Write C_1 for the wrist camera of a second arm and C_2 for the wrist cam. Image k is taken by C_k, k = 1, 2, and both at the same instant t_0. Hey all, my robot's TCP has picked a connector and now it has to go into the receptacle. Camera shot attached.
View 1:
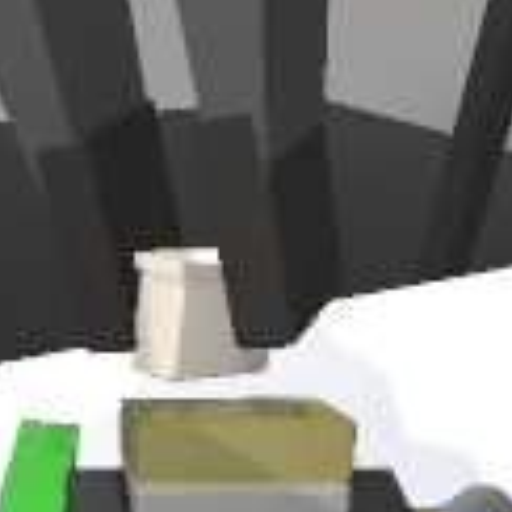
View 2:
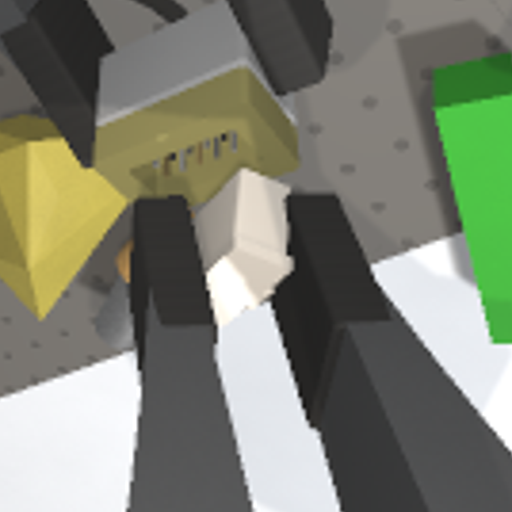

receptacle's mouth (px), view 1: (232, 410)
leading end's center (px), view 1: (199, 369)
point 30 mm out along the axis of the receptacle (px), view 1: (245, 165)
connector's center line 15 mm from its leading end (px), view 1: (215, 256)
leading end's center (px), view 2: (236, 207)
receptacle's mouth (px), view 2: (194, 166)
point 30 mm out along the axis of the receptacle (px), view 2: (194, 341)
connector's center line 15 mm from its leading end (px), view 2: (227, 289)
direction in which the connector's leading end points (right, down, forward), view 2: [0.20, -0.81, 0.55]
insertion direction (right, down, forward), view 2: [0.09, -0.84, 0.54]
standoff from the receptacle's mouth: 4.2 mm
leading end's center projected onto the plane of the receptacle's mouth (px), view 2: (235, 186)
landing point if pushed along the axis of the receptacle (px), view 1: (198, 399)

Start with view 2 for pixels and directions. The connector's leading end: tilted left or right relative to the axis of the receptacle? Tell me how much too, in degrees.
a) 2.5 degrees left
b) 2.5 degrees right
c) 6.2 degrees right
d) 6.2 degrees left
c

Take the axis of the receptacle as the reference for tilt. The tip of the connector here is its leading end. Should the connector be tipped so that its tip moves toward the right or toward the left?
Its tip should move toward the left.

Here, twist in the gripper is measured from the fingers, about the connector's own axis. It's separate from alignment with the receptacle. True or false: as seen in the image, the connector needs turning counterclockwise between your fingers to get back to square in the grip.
True

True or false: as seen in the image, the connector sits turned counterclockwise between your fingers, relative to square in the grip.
False

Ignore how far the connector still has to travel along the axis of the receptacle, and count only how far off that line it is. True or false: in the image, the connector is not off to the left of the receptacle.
True

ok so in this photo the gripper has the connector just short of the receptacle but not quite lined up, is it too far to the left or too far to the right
too far to the right

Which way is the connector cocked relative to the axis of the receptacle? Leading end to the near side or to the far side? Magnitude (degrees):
far side, 2.3 degrees

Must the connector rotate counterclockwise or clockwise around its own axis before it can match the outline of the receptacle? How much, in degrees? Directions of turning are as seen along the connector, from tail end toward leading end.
clockwise, 32.2 degrees

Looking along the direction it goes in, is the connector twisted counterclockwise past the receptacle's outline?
Yes.

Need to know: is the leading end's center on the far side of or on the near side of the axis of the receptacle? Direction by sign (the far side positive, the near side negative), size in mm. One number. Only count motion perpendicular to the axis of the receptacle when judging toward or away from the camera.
5.4

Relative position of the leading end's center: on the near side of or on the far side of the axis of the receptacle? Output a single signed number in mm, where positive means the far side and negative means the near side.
5.4

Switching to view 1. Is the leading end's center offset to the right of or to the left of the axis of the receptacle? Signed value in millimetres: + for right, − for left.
-4.5
